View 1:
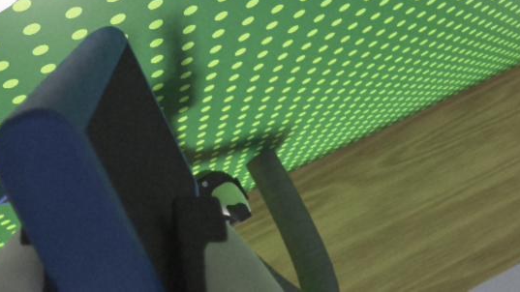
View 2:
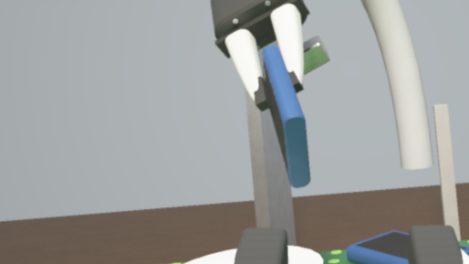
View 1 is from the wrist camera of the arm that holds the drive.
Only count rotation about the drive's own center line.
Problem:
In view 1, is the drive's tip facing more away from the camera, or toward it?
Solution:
away
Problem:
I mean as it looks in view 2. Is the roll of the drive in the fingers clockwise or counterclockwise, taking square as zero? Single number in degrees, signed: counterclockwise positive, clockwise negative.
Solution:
-25.3
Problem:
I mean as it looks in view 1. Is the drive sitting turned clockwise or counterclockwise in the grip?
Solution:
counterclockwise
